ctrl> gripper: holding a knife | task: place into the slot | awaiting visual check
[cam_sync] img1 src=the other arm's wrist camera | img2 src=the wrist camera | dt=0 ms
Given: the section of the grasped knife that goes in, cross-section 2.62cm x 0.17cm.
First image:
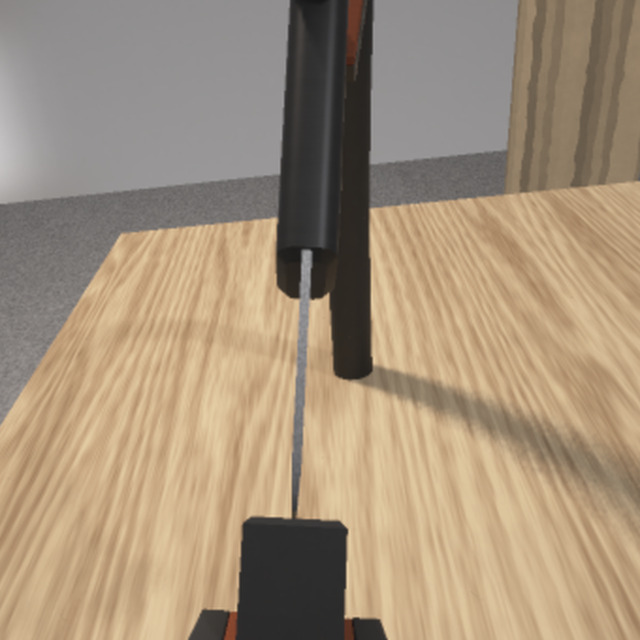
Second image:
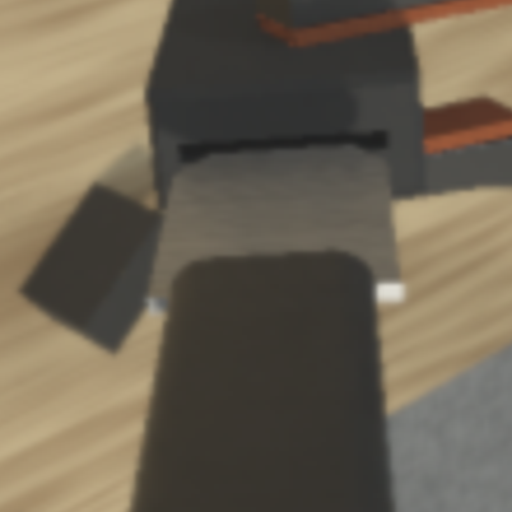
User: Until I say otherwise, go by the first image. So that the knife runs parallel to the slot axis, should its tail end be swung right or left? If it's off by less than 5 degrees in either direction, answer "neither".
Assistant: neither
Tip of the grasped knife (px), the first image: (294, 516)
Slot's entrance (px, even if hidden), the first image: (293, 527)
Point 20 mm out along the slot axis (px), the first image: (299, 421)
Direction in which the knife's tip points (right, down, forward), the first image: [-0.05, 0.98, -0.17]
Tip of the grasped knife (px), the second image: (281, 152)
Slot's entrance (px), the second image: (283, 147)
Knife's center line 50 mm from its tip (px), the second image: (273, 315)
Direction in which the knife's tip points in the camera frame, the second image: [0.07, -0.33, 0.94]
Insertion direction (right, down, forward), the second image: [0.07, -0.34, 0.94]
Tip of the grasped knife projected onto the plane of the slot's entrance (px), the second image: (281, 147)
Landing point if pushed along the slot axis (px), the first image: (293, 527)
